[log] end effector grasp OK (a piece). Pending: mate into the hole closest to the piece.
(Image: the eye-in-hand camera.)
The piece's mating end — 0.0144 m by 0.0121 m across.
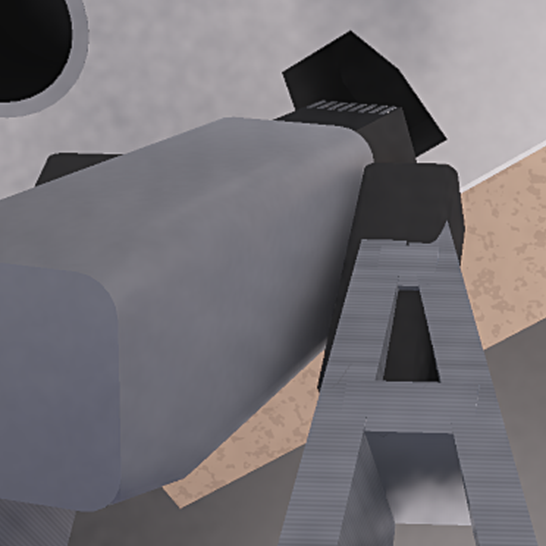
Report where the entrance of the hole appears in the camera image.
(357, 110)

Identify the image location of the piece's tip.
(360, 174)

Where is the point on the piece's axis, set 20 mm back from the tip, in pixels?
(262, 234)

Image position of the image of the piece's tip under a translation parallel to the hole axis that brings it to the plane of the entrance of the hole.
(381, 144)

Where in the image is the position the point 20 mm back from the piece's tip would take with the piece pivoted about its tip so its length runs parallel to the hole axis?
(293, 272)

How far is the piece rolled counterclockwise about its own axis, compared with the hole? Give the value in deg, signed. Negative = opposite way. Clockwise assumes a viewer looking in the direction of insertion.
-33

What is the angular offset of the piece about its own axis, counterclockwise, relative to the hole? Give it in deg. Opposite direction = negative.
-33

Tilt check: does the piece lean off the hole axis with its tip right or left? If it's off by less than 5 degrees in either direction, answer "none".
right

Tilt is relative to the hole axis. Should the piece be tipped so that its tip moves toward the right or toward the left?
Its tip should move toward the left.

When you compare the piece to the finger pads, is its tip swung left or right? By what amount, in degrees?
right, 10 degrees

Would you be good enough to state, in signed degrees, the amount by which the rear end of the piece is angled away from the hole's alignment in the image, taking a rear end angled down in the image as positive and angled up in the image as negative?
-9°

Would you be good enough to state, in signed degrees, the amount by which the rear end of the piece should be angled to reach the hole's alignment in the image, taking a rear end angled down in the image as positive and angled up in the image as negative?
+9°

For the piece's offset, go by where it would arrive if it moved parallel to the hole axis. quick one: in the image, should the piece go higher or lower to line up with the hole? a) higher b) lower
a

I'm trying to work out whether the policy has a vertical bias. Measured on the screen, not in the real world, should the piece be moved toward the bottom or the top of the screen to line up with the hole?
Top
